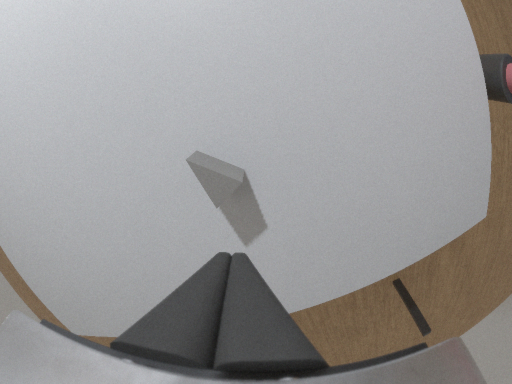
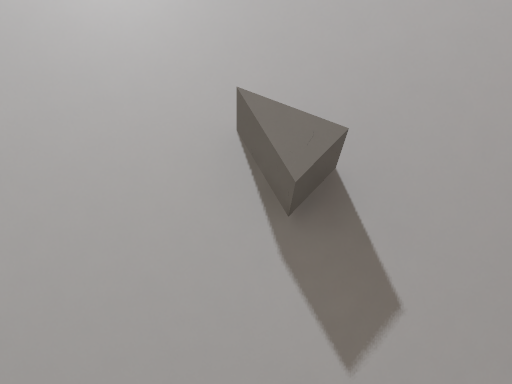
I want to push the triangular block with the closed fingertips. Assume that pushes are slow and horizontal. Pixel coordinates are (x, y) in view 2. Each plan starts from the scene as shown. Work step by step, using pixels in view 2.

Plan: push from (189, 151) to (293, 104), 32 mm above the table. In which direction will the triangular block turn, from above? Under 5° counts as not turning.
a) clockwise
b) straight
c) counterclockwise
Center of mass: (289, 152)
Looking along the push, its line passes 18 mm left of the center of mass.
Pushing on the left turns it clockwise.
Answer: a

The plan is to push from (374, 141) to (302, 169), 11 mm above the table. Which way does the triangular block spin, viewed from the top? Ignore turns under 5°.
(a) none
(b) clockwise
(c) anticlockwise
Center of mass: (289, 152)
Looking along the push, its line passes 8 mm left of the center of mass.
Pushing on the left turns it clockwise.
Answer: b
